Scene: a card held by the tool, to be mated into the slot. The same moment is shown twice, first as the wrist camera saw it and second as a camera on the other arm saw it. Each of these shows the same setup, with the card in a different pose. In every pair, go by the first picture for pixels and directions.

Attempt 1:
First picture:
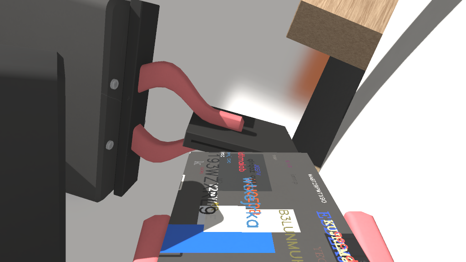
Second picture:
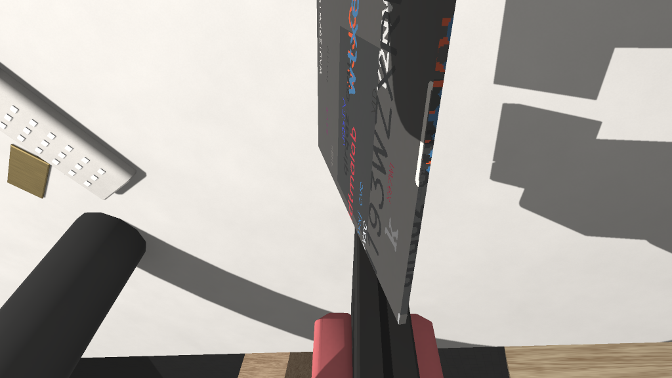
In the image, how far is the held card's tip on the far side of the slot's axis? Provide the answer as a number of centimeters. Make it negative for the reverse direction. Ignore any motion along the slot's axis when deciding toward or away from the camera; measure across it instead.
-0.60
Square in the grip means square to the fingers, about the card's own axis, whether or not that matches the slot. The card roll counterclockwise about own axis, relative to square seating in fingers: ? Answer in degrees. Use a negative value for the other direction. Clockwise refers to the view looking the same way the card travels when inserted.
-2
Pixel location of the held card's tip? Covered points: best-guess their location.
(248, 152)
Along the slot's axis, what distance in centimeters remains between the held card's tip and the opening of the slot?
1.02 cm

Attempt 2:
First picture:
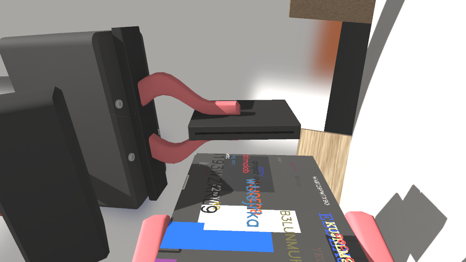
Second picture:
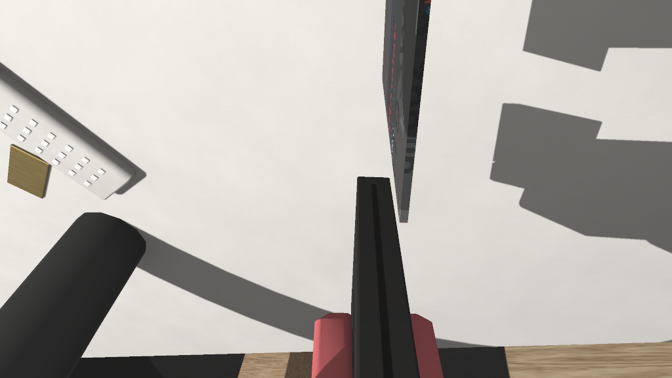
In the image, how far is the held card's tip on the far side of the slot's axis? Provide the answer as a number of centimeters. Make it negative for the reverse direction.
+0.07
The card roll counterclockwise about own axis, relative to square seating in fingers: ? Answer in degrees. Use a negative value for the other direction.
-1
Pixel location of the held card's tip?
(253, 155)
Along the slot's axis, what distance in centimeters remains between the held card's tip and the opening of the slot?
2.46 cm

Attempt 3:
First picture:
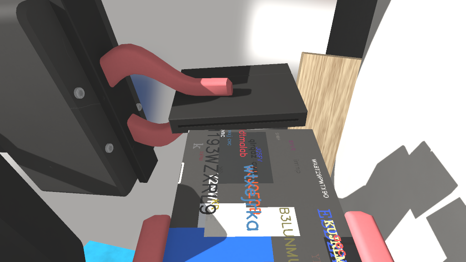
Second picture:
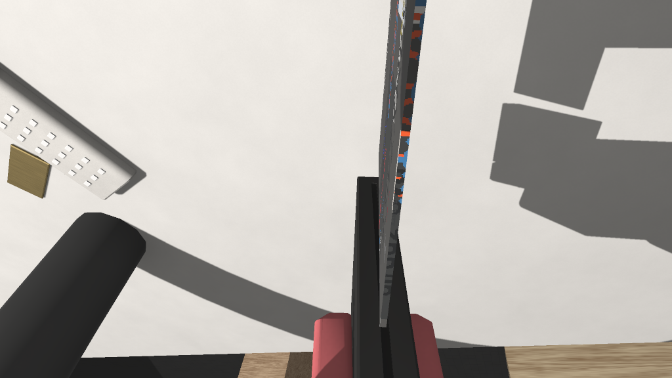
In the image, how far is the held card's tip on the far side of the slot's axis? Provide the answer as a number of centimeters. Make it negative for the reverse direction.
+0.06
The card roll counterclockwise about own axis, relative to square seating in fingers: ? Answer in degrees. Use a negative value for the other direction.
0
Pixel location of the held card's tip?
(250, 130)
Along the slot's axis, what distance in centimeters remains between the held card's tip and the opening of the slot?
0.49 cm
